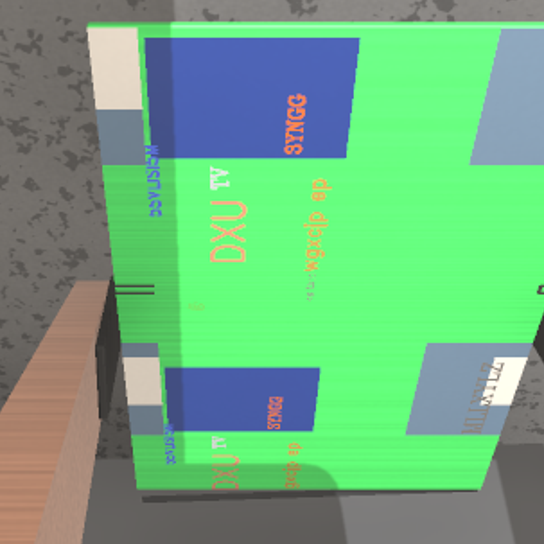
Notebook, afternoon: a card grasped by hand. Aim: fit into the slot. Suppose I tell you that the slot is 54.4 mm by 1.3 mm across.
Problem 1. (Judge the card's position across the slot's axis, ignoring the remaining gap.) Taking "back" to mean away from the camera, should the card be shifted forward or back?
back

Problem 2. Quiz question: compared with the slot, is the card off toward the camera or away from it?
Toward it
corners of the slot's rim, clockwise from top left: [147, 496], [470, 484], [471, 491], [147, 502]
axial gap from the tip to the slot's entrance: 5 mm
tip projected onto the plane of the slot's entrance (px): [308, 502]

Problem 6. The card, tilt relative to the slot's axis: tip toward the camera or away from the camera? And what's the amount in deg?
toward, 1.7°

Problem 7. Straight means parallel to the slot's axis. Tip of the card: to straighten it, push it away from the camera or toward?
Away
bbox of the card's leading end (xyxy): [145, 484, 471, 489]
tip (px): [308, 487]
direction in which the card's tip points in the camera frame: [0.00, 0.65, 0.76]
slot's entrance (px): [307, 493]

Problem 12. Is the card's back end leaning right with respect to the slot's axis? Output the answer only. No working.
yes
